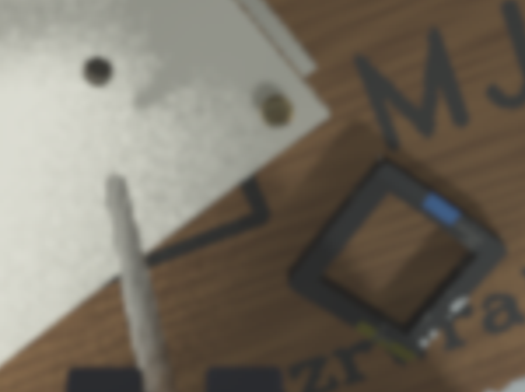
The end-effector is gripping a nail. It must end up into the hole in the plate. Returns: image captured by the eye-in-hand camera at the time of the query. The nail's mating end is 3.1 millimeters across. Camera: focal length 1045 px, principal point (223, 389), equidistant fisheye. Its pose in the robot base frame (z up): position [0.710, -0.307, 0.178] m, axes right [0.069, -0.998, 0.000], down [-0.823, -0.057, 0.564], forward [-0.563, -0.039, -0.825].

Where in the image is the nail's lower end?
(112, 173)
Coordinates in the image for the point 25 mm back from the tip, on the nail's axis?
(129, 250)
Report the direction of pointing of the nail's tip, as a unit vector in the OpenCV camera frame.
[-0.17, -0.53, 0.83]
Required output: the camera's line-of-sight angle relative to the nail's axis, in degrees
20.8
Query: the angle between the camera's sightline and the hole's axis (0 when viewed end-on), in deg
18.1
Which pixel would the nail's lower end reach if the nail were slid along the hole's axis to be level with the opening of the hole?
(122, 132)
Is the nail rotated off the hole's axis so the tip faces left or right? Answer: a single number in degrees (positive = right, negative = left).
-8.6
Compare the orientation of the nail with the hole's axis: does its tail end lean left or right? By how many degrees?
8.6° right
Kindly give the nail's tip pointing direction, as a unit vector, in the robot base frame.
[-0.04, 0.17, -0.99]
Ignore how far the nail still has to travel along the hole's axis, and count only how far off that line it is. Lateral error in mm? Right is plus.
6.1 mm
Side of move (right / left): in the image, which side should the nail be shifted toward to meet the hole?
Left
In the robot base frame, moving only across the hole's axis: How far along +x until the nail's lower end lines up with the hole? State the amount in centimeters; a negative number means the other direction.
0.93
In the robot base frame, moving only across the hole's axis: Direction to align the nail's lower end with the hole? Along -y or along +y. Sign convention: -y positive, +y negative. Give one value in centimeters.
-0.39
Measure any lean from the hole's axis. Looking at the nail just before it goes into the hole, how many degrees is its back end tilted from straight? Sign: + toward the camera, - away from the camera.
+4.8°
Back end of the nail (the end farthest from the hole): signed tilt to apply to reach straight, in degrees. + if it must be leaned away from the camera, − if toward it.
4.8°
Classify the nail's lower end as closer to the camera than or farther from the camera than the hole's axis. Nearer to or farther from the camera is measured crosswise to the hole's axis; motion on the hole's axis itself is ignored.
Farther
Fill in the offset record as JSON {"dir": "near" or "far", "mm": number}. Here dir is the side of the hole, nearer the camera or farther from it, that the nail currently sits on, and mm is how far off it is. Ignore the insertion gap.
{"dir": "far", "mm": 8.0}
